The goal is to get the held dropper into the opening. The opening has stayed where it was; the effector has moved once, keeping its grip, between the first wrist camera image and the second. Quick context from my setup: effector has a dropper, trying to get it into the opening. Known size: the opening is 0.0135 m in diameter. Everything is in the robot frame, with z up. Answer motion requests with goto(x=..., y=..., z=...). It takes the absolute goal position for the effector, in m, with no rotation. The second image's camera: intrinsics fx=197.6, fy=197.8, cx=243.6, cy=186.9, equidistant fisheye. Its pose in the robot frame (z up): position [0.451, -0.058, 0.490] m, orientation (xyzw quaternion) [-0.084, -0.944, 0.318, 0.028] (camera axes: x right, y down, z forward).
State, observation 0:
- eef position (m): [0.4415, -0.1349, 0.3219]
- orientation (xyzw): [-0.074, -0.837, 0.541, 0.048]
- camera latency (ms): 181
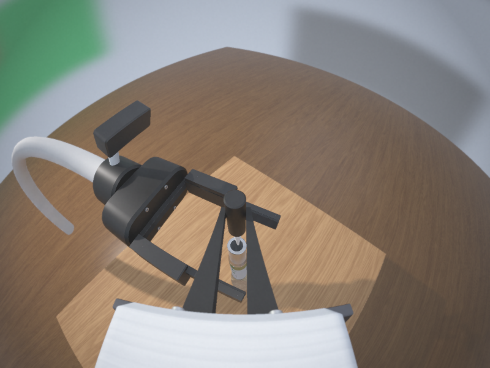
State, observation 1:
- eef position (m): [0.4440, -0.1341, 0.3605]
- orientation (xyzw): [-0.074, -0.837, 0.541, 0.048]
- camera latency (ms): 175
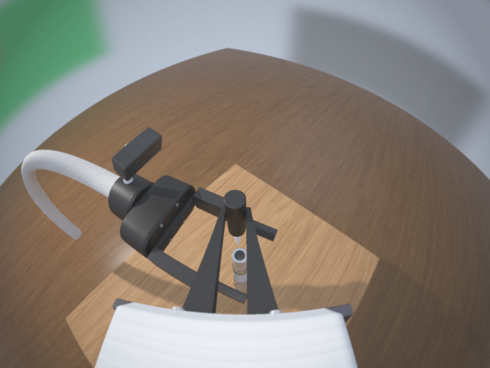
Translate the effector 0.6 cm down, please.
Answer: goto(x=0.4440, y=-0.1341, z=0.3545)
